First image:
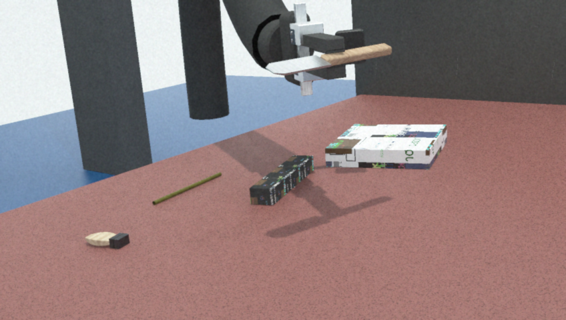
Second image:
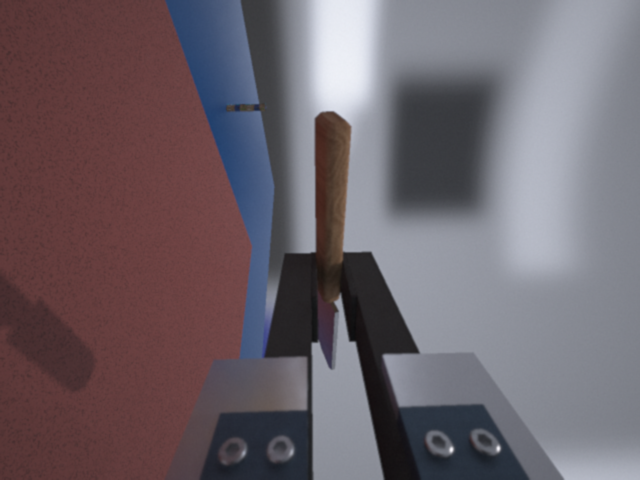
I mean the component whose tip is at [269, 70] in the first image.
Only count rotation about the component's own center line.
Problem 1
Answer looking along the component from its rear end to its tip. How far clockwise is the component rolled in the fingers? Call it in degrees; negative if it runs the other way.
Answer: -19

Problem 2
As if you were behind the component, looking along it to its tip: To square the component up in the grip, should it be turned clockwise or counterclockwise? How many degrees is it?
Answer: 19° clockwise
